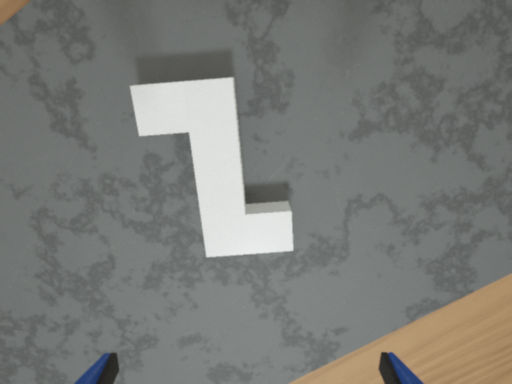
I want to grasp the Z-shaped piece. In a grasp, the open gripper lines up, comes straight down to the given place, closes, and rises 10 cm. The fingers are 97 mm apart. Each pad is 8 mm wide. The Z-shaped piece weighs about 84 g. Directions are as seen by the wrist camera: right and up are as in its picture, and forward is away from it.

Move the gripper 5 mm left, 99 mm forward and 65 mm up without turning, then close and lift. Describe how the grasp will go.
It's held firmly, and lifts cleanly.

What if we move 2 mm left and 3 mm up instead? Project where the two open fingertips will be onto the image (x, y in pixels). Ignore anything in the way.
(112, 353) and (372, 353)

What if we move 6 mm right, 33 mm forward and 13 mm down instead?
(160, 353) and (367, 352)

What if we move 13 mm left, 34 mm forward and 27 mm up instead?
(119, 267) and (326, 267)
